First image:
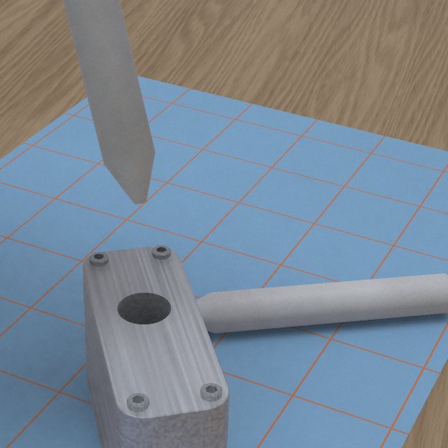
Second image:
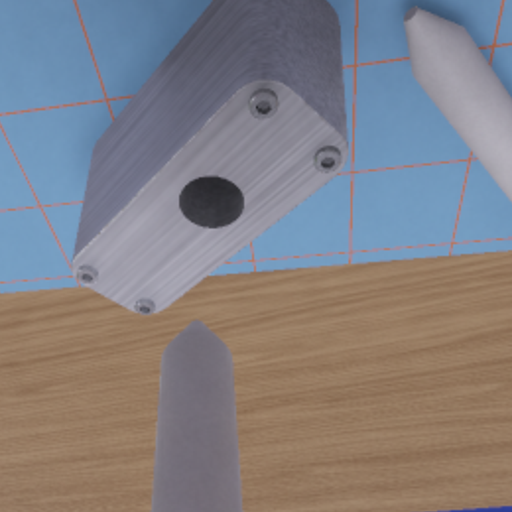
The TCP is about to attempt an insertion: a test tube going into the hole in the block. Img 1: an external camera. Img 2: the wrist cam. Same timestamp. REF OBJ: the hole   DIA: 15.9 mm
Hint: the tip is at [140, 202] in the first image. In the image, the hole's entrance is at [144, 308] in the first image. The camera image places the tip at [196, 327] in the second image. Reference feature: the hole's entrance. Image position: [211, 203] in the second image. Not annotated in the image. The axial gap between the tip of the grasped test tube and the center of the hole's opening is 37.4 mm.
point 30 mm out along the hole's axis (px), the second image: [205, 300]

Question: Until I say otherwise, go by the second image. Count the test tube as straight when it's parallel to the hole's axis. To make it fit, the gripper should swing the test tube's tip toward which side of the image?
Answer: Right

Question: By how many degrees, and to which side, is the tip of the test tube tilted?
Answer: 2° to the left

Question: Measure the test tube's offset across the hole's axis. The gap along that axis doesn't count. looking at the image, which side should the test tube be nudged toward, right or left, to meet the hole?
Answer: right
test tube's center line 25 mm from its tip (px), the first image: [119, 116]
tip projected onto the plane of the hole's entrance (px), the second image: [205, 203]
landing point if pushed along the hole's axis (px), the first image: [141, 310]
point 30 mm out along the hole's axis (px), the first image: [143, 222]
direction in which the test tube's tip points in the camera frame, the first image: [0.20, 0.93, 0.29]

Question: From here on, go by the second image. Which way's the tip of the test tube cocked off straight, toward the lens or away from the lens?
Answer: Away

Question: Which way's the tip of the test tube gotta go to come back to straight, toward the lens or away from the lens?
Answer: Toward

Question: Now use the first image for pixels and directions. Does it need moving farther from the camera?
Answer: Yes.
